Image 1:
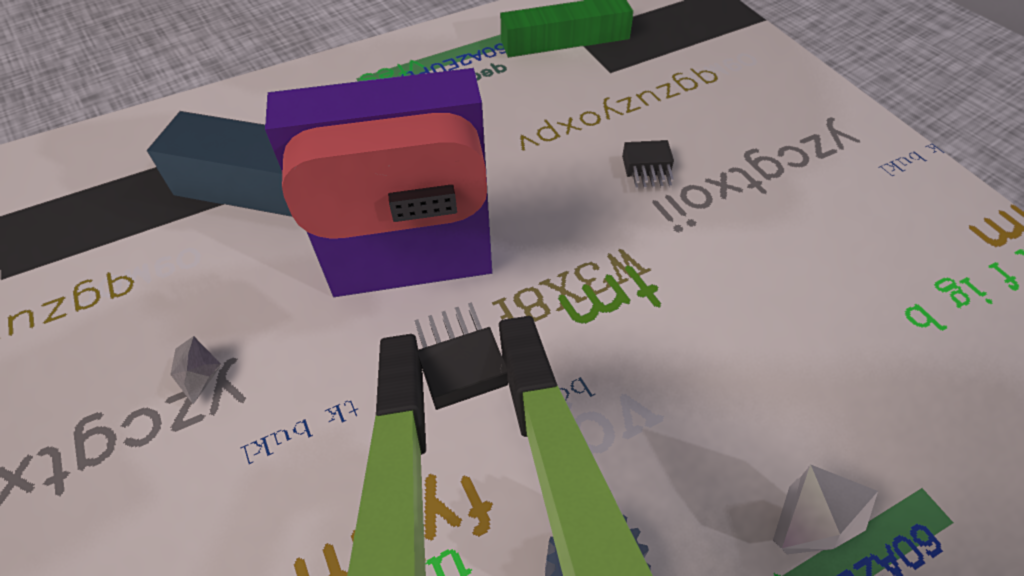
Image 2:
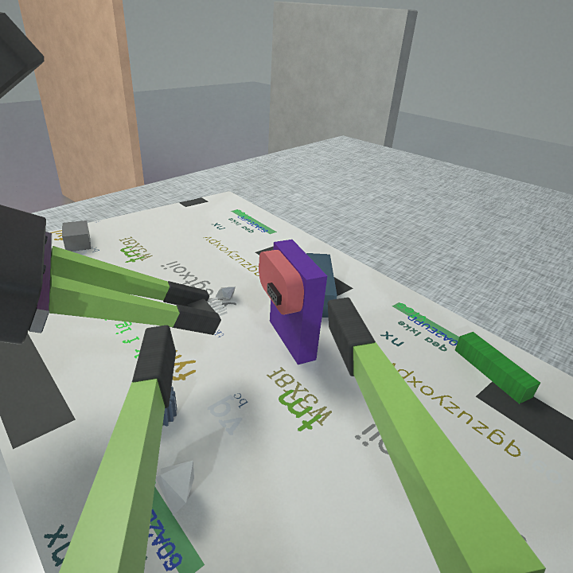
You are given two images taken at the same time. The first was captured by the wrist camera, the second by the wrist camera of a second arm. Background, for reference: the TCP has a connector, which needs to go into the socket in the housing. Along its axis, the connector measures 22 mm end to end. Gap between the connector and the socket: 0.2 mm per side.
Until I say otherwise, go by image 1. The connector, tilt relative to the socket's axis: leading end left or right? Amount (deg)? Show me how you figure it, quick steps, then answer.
Leading end at x=443, y=315
20 mm back along its center line: x=469, y=384
If it were straight, that would be at x=453, y=385
The difference has a component of 15.4 px right
At about 4.25 px/mm, that's 15.4 / 4.25 = 3.6 mm
Its rear end leans asin(3.6 / 20) = 10° that way, so its leading end points left
So: Left, 10°
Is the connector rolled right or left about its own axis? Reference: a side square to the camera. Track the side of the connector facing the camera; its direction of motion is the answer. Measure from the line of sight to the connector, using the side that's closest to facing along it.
Right
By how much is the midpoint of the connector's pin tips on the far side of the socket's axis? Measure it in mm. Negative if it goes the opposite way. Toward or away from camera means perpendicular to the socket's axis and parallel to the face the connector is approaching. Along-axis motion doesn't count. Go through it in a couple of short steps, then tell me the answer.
Image 1: leading end at x=443, y=315, socket at x=423, y=208
Image 2: leading end at x=222, y=305, socket at x=271, y=294
Let g be the gap along the axis, d the offset away from image 1's camera, and s the offset to the right in image 1
s ≈ 1.4 mm
In image 1 it looks 27.4 mm out along the axis: 0.72 g + 0.69 d = 27.4
In image 2 it looks 0.9 mm across the axis (down is positive): 0.79 d + 0.61 s = 0.9
Solving: g = 38.0 mm, d = 0.1 mm
So: 0.1
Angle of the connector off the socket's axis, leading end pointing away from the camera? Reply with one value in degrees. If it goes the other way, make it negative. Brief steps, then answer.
Leading end at x=443, y=315
20 mm back along its center line: x=469, y=384
If it were straight, that would be at x=453, y=385
The difference has a component of 3.1 px farther from the camera
At about 2.01 px/mm, that's 3.1 / 2.01 = 1.5 mm
Its rear end leans asin(1.5 / 20) = 4° that way, so its leading end points closer to the camera
So: -4
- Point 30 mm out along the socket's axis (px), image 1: x=435, y=291
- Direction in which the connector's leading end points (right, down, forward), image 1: [-0.35, -0.80, 0.49]
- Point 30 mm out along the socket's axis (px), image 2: x=232, y=301
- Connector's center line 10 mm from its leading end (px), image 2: x=209, y=310
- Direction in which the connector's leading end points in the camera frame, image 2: [0.83, -0.33, 0.45]
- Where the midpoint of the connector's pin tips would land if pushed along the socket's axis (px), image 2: x=272, y=295
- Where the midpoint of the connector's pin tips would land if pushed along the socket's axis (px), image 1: x=428, y=207
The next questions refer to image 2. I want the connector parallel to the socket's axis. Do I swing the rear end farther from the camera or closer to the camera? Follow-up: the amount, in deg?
Farther, 6°
